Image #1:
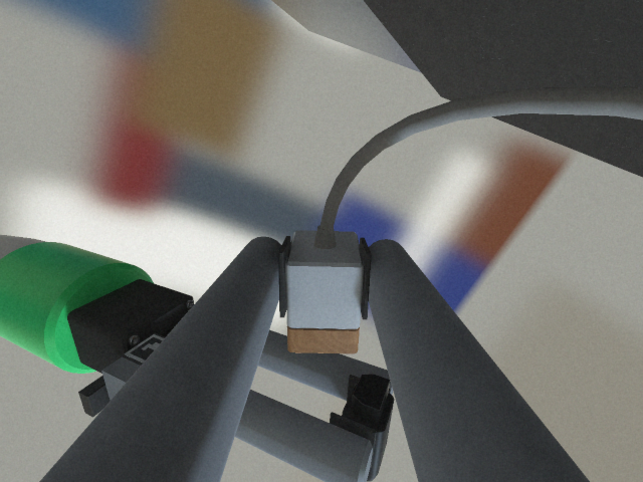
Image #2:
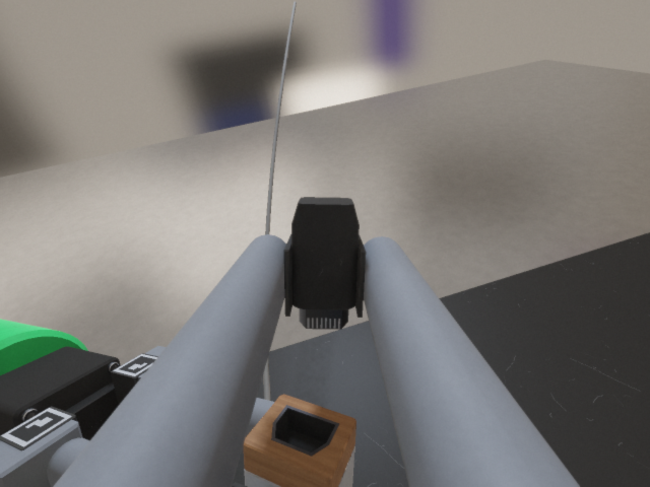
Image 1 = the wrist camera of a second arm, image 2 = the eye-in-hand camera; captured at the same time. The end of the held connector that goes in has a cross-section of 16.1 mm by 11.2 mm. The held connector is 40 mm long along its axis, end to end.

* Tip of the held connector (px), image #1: (371, 388)
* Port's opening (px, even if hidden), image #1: (323, 327)
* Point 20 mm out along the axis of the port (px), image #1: (322, 370)
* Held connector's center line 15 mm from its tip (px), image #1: (367, 417)
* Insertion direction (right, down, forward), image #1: [0.02, -0.92, -0.38]
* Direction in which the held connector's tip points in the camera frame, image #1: [0.05, -0.92, -0.38]
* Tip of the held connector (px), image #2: (323, 320)
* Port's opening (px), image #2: (302, 429)
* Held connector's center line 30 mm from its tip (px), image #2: (325, 232)
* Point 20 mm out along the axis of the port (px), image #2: (303, 372)
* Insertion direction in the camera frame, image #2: [-0.03, 0.97, 0.26]
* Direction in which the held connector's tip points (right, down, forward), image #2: [-0.02, 0.96, 0.28]
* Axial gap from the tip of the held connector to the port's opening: 27 mm
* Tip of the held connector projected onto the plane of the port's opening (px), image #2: (321, 388)
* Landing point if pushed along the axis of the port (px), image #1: (376, 332)

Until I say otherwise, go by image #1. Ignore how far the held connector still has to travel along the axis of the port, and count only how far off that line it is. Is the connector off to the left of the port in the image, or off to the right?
It's off to the right.

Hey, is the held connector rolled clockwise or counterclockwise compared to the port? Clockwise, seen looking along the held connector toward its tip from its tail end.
Counterclockwise

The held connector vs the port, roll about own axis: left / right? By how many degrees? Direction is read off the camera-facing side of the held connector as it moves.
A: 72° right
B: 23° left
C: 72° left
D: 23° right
B

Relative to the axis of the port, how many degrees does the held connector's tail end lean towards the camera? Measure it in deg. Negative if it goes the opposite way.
0

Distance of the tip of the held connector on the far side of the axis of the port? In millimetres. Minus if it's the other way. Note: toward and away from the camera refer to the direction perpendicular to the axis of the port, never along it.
0

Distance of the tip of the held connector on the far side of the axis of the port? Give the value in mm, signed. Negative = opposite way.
0

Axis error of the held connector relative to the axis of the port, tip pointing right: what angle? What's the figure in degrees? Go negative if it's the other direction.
+1
